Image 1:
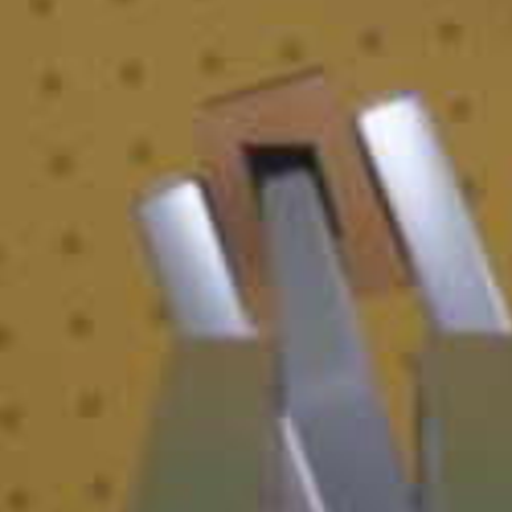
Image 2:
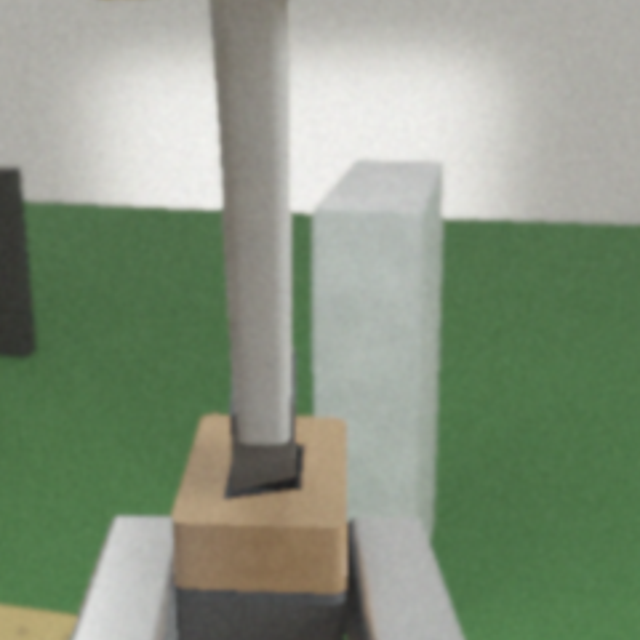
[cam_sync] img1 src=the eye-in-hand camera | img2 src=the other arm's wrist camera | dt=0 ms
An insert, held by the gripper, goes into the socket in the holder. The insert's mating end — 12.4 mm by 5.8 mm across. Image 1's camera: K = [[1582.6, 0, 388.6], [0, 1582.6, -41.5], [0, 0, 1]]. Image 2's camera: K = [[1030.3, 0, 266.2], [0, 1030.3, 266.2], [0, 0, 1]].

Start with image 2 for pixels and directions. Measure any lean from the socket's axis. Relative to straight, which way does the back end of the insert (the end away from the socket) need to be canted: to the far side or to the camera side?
Far side
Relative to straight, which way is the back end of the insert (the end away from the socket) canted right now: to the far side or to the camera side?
Camera side
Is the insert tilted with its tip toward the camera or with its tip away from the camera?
It's tilted 12° with its tip away from the camera.
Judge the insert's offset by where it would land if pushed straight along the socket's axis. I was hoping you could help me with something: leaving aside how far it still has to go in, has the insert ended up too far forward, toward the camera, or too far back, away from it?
forward
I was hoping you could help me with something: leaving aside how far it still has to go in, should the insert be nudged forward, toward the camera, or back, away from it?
back
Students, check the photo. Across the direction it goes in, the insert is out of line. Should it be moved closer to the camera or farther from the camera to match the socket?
Farther
